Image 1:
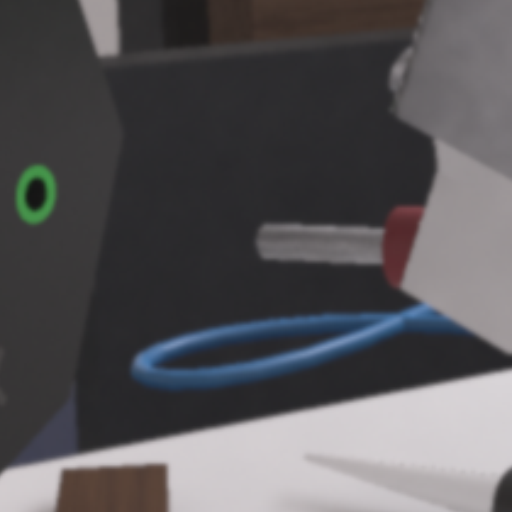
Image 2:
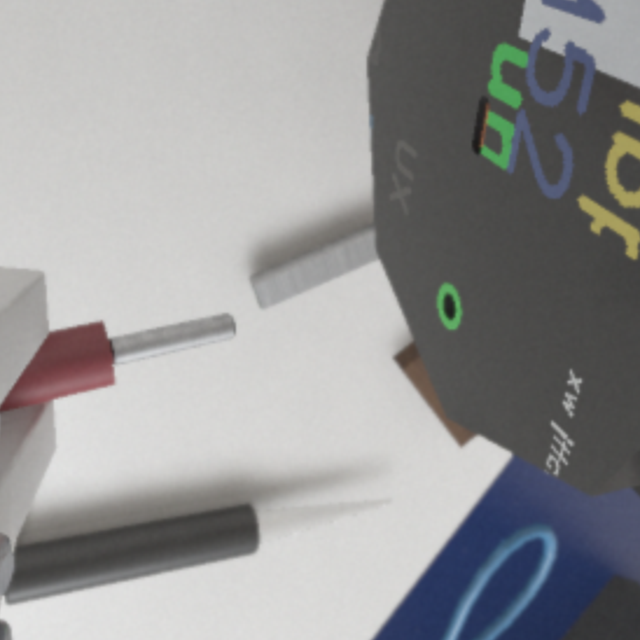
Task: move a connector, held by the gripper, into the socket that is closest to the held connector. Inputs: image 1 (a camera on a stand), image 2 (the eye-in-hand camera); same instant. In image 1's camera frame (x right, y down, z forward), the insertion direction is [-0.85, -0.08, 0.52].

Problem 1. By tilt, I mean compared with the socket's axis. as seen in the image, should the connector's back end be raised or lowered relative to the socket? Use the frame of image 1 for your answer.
it should be lowered.
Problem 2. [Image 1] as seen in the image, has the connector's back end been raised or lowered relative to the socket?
it's been raised.
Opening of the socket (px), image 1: (35, 194)
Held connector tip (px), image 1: (262, 241)
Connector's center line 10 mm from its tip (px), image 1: (336, 244)
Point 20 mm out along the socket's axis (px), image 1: (159, 209)
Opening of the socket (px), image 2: (449, 306)
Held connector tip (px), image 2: (233, 324)
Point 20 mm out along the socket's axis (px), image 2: (334, 321)
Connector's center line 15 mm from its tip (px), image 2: (130, 347)
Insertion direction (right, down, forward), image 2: [0.92, -0.07, 0.38]
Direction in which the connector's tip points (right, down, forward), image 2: [0.90, -0.16, 0.40]
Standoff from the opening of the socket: 35.1 mm
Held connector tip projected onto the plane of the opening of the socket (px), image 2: (442, 299)
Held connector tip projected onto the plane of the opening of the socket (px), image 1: (36, 211)
